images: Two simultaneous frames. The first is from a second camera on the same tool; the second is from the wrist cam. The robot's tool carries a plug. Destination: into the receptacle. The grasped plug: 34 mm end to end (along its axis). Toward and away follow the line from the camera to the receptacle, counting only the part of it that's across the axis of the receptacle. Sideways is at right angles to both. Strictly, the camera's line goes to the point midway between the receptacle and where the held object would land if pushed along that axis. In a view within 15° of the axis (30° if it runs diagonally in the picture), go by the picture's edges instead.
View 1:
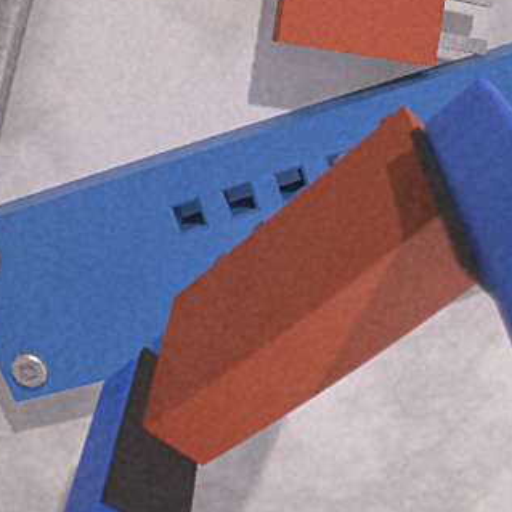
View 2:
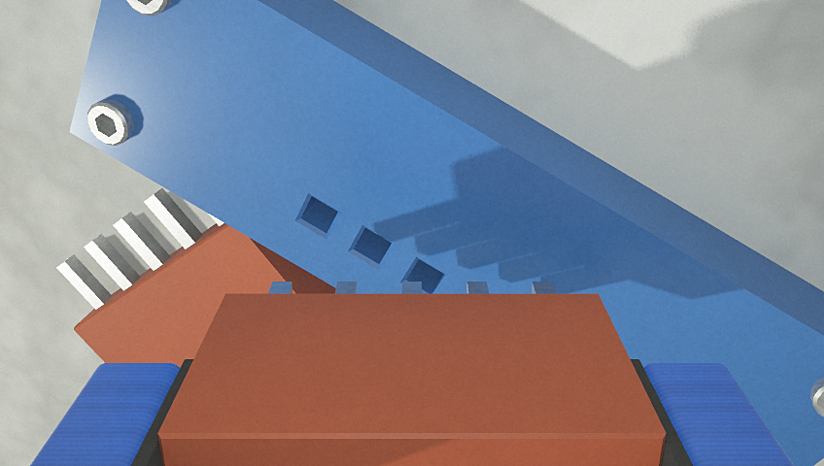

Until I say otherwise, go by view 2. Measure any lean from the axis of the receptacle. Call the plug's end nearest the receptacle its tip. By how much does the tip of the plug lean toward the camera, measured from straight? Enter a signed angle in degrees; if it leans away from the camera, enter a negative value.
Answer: -12°
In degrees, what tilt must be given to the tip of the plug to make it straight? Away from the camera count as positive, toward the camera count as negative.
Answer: -12°
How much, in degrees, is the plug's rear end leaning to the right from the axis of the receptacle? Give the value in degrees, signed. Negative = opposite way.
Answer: 12
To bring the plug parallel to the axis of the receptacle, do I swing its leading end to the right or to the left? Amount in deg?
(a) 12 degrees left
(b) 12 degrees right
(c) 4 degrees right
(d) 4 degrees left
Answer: b
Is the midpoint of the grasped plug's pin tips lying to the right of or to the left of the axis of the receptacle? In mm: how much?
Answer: Left, 0.8 mm
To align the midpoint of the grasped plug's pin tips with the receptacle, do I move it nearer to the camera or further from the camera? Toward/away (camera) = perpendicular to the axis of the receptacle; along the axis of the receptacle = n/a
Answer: Further
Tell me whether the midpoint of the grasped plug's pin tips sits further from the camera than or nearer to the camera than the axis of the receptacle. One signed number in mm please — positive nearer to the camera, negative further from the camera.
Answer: 1.1
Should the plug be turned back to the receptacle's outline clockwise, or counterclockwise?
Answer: clockwise
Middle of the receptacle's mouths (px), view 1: [291, 184]
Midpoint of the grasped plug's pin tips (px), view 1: [303, 196]
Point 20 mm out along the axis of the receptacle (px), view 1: [309, 220]
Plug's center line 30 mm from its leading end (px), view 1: [306, 334]
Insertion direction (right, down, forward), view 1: [-0.11, -0.14, 0.98]
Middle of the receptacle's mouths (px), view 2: [424, 279]
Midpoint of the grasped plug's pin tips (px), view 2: [411, 290]
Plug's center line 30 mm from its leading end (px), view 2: [411, 447]
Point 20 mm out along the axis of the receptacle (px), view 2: [378, 376]
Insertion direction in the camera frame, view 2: [0.26, -0.48, 0.84]
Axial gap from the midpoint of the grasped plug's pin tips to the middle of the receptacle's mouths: 4.8 mm
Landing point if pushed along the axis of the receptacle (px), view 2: [421, 270]
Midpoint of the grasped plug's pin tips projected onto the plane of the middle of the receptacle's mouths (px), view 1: [299, 188]
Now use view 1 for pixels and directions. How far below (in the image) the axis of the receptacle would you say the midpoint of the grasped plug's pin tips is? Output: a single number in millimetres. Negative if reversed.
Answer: 0.7
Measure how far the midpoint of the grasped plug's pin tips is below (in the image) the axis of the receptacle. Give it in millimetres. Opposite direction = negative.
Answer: 0.7
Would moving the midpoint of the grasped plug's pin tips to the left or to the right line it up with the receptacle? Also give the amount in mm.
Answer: Left, 1.2 mm
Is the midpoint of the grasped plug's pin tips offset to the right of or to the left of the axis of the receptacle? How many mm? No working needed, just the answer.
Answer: Right, 1.2 mm
